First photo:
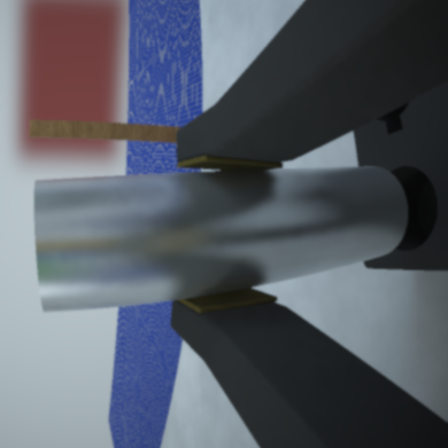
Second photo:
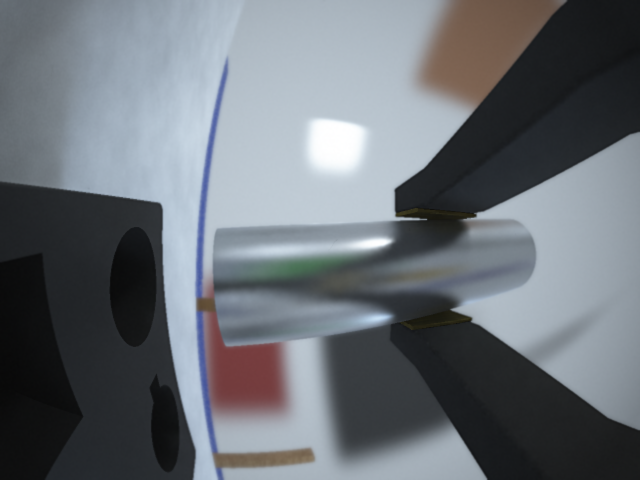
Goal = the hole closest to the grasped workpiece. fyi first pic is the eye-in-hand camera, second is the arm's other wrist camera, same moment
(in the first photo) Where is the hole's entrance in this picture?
(404, 208)
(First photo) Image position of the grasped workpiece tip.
(373, 211)
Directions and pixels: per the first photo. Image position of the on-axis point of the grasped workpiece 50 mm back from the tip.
(264, 226)
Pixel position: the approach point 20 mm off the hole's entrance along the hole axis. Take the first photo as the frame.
(378, 208)
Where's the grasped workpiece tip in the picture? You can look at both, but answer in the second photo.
(222, 287)
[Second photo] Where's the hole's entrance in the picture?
(137, 287)
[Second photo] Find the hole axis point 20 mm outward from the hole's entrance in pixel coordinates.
(205, 290)
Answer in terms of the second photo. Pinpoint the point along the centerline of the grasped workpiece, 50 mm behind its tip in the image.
(395, 271)
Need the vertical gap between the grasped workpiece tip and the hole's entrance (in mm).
24.8 mm
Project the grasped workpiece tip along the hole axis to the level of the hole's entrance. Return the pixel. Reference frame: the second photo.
(135, 283)
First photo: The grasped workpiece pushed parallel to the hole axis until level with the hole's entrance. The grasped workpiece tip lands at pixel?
(407, 211)
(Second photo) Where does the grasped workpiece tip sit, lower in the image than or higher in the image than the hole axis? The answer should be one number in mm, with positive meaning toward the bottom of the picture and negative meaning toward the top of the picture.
-0.9
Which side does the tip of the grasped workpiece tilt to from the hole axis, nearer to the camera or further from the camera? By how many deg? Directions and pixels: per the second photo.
further, 1°
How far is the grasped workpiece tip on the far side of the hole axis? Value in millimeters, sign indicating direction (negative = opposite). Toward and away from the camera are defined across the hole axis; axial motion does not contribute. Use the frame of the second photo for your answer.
-1.5
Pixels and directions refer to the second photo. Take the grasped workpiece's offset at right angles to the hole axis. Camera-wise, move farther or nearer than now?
Farther
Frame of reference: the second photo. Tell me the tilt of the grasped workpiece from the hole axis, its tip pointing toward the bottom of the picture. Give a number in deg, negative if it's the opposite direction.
5
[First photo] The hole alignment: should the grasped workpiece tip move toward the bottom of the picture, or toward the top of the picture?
up
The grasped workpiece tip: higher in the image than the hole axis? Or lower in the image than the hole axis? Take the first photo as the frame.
lower
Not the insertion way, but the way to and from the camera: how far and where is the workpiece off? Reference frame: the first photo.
1.3 mm too close to the camera
